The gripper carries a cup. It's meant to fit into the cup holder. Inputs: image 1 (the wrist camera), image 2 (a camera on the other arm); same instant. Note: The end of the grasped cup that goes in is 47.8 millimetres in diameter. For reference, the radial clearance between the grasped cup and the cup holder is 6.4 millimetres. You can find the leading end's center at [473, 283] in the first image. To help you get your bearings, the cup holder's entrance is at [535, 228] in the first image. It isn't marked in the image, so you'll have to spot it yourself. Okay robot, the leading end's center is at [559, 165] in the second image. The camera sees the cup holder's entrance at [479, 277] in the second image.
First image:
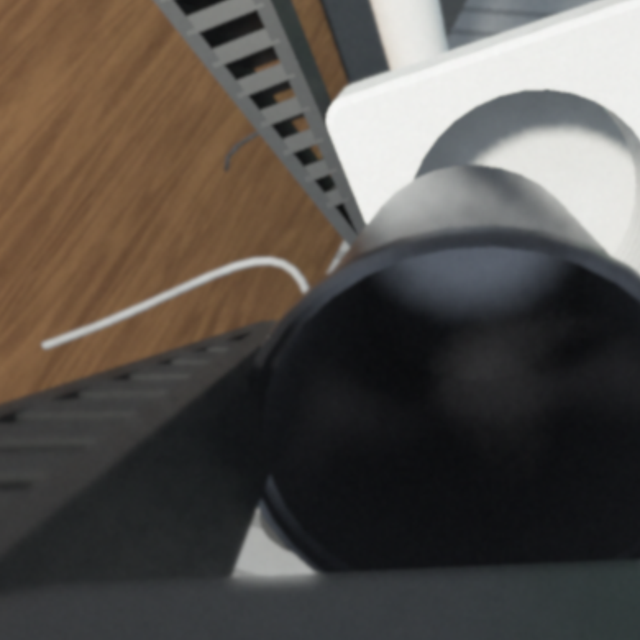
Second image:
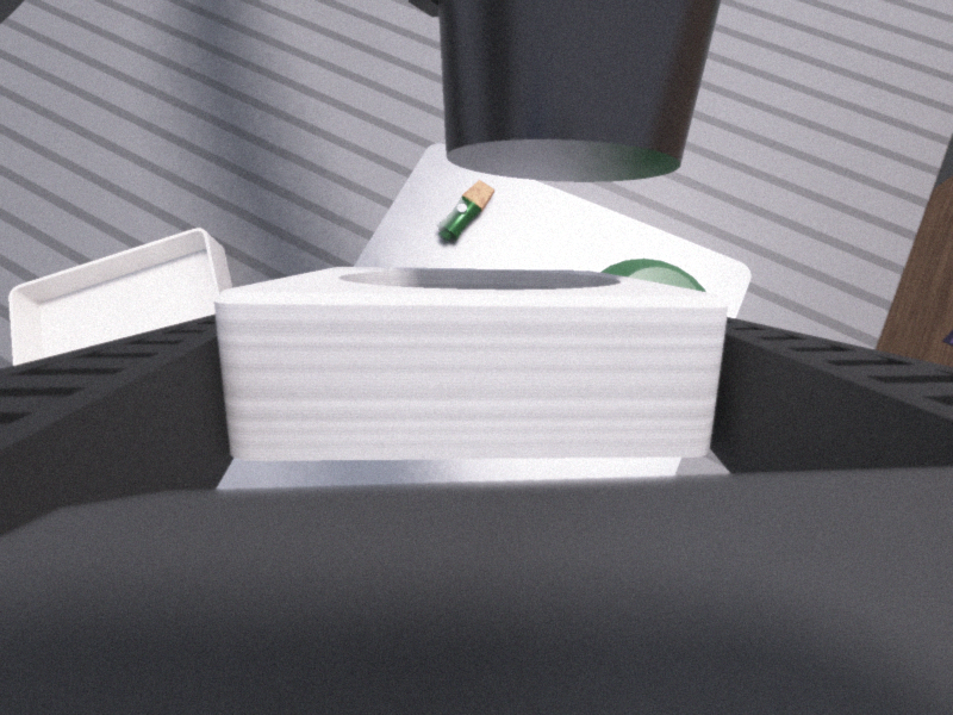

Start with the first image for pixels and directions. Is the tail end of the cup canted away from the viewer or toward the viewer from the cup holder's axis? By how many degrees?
Away, 0.4 deg
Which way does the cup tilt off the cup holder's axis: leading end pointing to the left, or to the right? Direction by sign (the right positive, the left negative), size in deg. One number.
+2.7
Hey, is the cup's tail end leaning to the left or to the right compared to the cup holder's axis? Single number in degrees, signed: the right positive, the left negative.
-2.7
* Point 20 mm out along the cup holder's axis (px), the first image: [549, 258]
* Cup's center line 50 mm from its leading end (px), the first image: [481, 424]
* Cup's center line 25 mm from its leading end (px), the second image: [571, 32]
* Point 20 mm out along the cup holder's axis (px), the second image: [481, 182]
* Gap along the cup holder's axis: 23.6 mm
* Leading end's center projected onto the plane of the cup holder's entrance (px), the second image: [553, 278]
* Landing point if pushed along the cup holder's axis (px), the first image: [467, 245]
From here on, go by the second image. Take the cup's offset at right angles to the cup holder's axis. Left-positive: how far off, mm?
-16.5 mm
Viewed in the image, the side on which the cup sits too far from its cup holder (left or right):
Right
